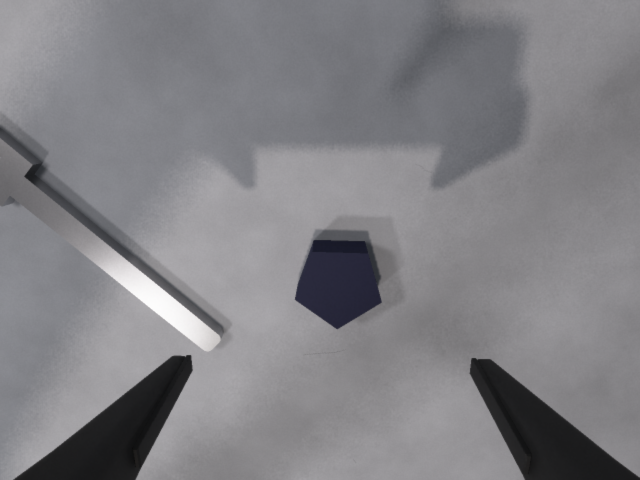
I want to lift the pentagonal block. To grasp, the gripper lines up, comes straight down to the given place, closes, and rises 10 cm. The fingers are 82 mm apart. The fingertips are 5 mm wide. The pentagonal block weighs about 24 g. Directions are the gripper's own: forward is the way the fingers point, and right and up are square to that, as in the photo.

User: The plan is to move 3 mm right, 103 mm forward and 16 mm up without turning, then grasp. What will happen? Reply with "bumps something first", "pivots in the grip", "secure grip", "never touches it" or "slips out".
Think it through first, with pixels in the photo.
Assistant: Open fingertips: (257, 222) and (416, 222)
Their height above the table: 7 mm
Way in: clear.
Between the pads: nothing. They close 9 mm to the side of it.
Answer: never touches it
